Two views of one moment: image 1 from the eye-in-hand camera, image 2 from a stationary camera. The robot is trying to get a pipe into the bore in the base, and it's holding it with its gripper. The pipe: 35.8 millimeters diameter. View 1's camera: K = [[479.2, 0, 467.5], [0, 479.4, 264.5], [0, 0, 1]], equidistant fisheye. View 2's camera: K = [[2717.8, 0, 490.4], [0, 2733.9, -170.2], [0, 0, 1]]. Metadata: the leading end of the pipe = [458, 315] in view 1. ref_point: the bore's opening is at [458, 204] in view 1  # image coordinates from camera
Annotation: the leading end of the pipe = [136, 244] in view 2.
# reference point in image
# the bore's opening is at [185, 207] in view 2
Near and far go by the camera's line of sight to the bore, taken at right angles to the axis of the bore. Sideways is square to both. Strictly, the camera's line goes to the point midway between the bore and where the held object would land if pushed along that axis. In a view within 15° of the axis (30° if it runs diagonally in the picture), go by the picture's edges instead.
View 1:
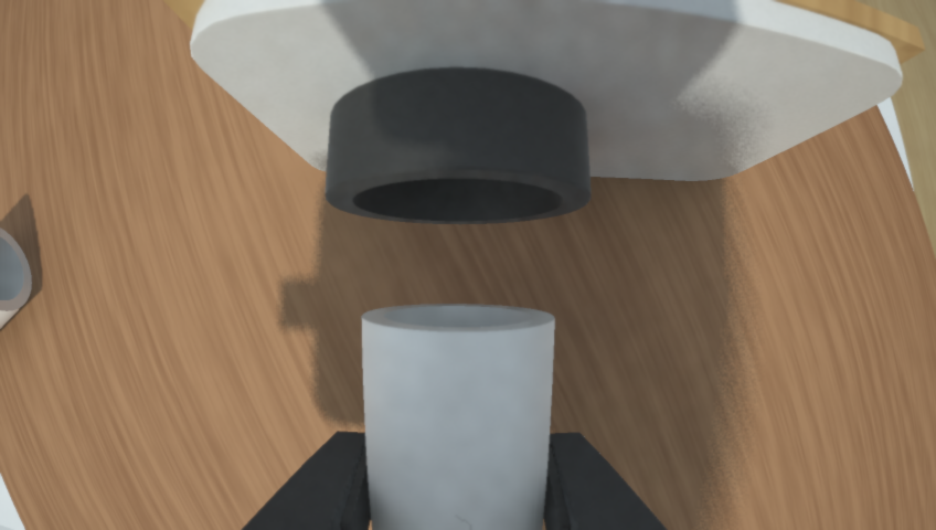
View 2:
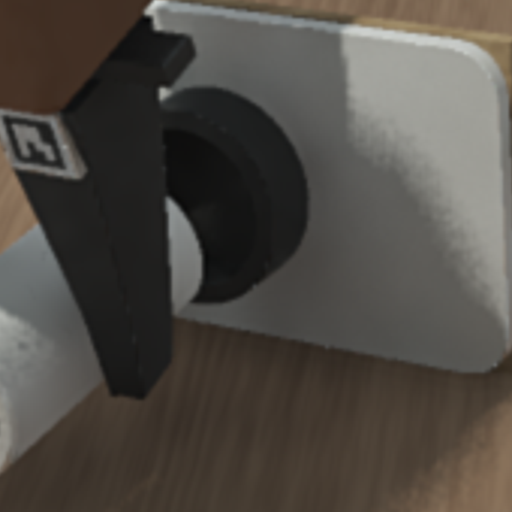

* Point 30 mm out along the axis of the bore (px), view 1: [458, 364]
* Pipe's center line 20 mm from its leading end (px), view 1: [457, 416]
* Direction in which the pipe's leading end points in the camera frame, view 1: [0.01, -1.00, -0.04]
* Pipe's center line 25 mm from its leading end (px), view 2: [73, 298]
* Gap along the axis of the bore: 20.8 mm
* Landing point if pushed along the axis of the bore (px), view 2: [185, 211]
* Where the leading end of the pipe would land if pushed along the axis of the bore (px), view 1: [458, 205]
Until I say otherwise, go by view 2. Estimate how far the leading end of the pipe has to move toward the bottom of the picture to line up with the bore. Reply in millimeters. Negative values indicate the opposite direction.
-0.8
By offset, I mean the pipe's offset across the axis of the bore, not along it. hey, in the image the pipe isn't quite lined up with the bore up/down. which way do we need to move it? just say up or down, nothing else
up
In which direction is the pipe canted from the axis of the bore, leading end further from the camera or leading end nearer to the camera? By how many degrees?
4° nearer
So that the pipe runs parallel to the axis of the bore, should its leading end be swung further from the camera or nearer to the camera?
Further
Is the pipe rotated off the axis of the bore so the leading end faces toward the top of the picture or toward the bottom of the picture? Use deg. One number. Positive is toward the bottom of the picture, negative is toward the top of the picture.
-5
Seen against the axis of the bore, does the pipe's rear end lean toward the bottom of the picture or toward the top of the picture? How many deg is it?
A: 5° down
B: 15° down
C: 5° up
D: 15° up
A
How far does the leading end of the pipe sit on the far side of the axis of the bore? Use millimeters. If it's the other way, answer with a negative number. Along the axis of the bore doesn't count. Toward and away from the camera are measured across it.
+0.5
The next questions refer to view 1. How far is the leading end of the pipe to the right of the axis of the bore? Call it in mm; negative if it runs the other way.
0.0
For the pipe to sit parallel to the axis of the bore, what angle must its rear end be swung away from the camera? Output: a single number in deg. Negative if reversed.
-6
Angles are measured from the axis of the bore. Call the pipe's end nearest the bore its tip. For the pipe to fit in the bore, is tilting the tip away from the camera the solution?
Yes
